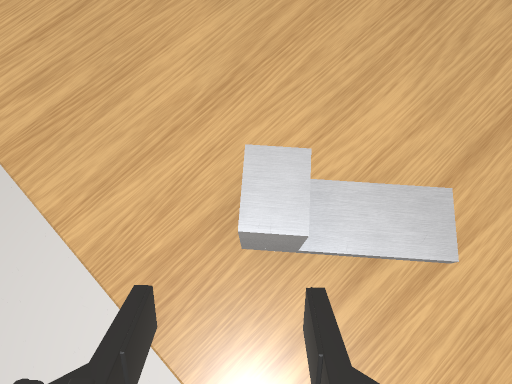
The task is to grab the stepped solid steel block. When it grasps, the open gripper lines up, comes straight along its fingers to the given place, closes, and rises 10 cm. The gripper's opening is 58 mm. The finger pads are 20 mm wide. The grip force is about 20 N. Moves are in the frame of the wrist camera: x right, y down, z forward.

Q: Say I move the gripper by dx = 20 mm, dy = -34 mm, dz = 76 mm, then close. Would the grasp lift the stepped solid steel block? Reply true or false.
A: false

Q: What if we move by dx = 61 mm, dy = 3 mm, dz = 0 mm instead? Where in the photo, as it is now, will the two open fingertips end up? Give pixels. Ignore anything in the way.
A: (312, 315) and (461, 317)

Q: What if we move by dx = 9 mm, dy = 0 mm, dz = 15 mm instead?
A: (186, 296) and (321, 297)

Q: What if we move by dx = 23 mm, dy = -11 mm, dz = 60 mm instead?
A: (226, 253) and (332, 254)
